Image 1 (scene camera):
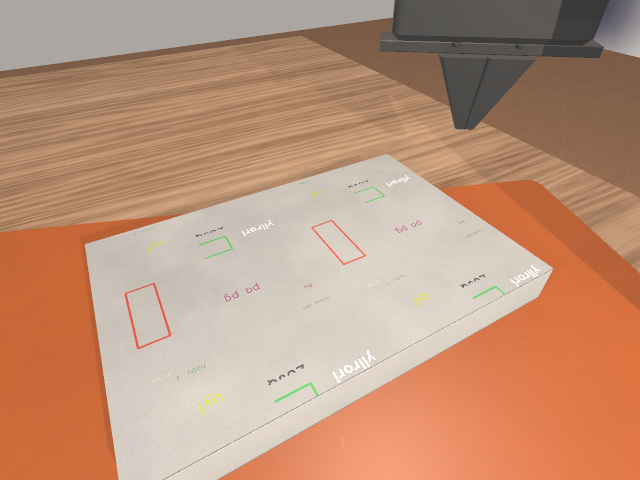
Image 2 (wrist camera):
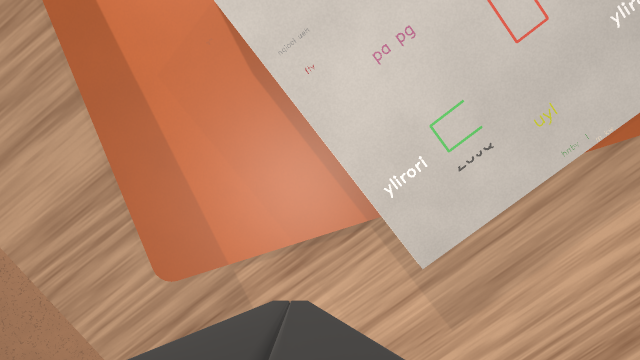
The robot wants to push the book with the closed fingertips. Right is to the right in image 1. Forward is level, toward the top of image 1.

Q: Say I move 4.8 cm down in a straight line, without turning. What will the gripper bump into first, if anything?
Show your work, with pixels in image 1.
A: Path of the gripper's tip: (463, 127) to (447, 188)
Height above the table: 4.1 cm to -0.7 cm
After 4.3 cm, a finger hits the table at (451, 183).
Answer: The table
